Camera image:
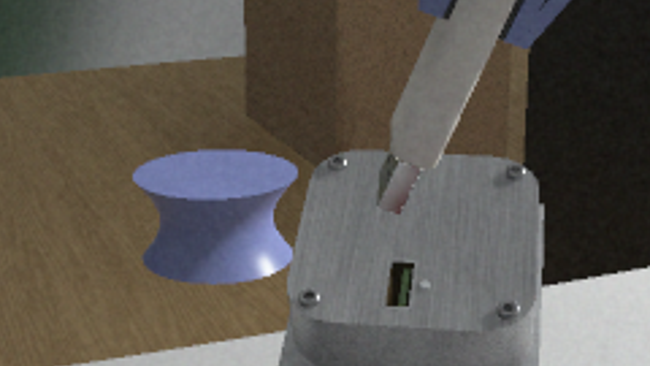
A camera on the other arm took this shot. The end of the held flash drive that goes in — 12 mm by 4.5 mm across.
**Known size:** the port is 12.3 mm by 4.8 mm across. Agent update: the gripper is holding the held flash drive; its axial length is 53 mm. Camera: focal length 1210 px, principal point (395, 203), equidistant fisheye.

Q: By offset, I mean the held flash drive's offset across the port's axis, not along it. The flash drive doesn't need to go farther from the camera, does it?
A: Yes, it does.
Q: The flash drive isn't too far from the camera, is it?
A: No, it isn't.
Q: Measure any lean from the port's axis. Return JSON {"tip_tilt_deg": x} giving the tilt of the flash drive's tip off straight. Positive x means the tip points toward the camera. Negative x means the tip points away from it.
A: {"tip_tilt_deg": 8}
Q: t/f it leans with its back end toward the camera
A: false
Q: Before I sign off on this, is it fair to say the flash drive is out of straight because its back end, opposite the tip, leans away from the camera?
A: Yes
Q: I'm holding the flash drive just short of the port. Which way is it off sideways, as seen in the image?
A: Left.
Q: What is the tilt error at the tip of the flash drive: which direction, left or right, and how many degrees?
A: Left, 23°
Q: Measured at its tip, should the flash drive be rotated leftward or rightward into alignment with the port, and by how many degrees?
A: Rightward, 23°
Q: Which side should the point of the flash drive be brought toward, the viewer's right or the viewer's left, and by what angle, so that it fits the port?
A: The viewer's right, 23°
